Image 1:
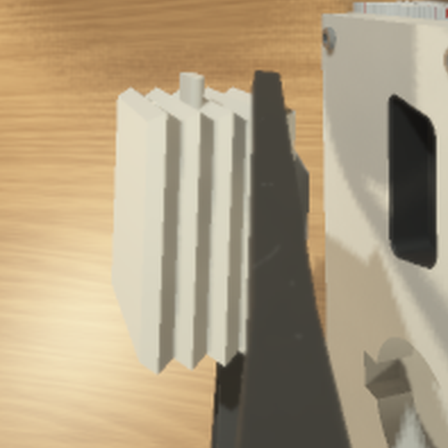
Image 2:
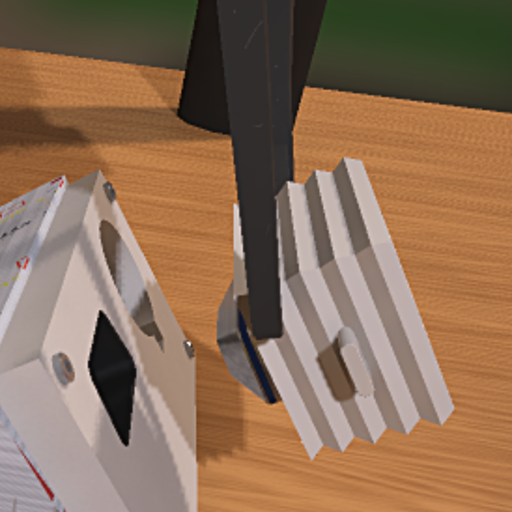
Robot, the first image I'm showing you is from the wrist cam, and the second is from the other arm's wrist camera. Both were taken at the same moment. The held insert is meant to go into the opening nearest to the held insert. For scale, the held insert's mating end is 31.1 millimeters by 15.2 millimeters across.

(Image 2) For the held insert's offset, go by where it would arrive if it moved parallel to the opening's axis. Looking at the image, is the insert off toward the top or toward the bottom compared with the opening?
It's off toward the bottom of the image.
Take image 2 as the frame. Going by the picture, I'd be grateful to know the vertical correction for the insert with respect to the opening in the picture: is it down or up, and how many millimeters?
Up, 2.2 mm
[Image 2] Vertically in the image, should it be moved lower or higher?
Higher
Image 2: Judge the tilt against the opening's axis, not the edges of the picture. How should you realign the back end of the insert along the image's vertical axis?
Tilt it up
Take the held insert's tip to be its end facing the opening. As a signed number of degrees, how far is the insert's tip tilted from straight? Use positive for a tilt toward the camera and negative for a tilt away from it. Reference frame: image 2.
-3°
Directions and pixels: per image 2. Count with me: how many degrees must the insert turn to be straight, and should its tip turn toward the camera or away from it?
3 degrees, toward the camera.
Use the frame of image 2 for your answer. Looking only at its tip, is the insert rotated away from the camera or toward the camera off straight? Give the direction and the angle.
Away from the camera, 3°
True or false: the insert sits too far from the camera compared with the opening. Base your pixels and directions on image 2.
True
